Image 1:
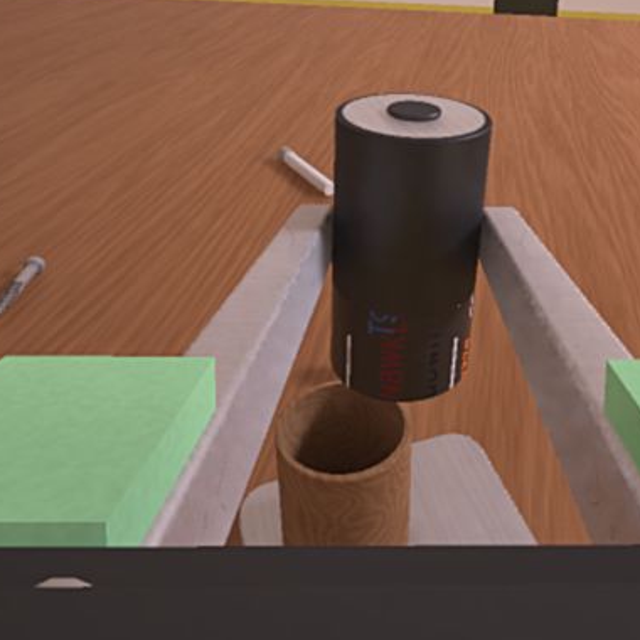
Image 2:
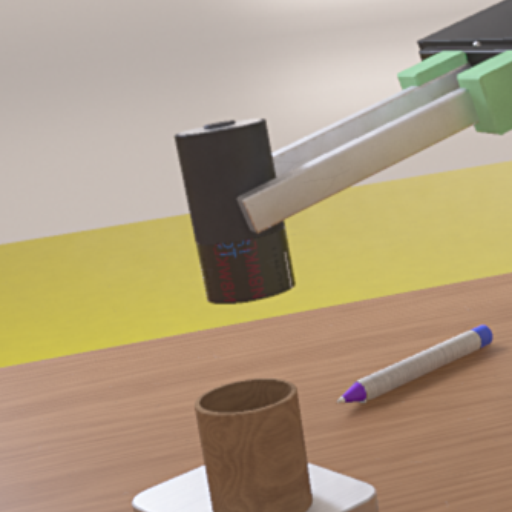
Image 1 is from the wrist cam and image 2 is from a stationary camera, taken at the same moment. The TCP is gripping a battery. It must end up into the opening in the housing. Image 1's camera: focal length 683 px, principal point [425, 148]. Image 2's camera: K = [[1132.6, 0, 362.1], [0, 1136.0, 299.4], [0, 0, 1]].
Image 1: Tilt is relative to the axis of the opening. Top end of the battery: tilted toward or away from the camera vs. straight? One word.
away

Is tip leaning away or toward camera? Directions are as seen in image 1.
toward

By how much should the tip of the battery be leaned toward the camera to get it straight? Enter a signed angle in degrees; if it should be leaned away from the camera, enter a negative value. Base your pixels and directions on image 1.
-2°

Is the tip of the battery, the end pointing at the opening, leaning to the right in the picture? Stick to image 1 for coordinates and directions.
No

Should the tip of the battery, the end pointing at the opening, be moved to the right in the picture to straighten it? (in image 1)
Yes

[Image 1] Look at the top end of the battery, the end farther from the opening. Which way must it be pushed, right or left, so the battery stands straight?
Left

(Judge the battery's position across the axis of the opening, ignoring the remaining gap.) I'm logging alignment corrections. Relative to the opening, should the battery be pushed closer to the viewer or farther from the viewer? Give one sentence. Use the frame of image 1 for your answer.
It should be pushed farther from the viewer.

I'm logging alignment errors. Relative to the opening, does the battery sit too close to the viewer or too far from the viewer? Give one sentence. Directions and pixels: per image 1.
It sits too close to the viewer.

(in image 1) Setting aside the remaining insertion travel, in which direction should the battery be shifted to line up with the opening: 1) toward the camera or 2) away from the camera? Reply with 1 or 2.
2

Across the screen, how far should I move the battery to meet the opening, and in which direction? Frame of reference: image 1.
14.1 mm to the left

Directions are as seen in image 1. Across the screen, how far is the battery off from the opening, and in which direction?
14.1 mm to the right

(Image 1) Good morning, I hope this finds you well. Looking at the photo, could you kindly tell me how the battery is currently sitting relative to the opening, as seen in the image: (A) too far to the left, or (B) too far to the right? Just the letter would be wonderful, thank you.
B
